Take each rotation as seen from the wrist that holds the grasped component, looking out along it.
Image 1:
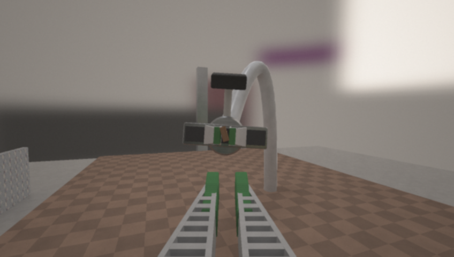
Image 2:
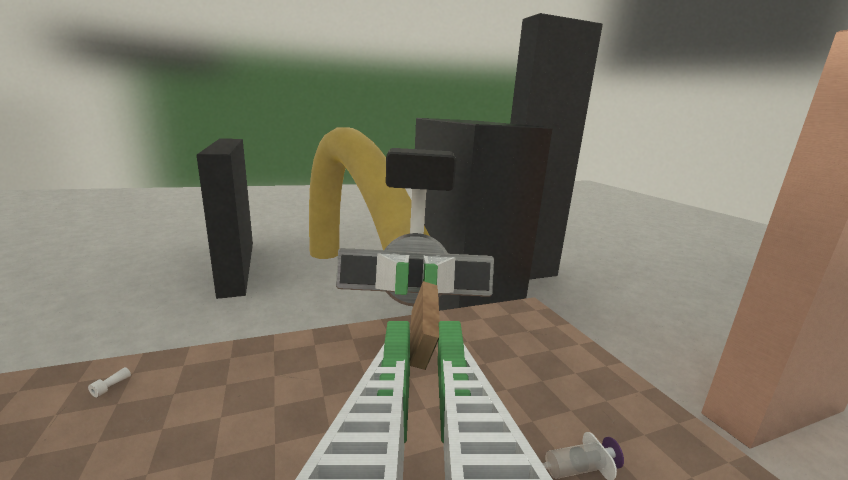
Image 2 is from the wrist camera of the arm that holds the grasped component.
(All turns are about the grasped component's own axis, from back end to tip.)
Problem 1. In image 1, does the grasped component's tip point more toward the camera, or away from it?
Toward
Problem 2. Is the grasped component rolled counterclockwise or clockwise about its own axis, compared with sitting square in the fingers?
Clockwise
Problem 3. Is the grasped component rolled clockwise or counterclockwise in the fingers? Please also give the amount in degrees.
19° clockwise
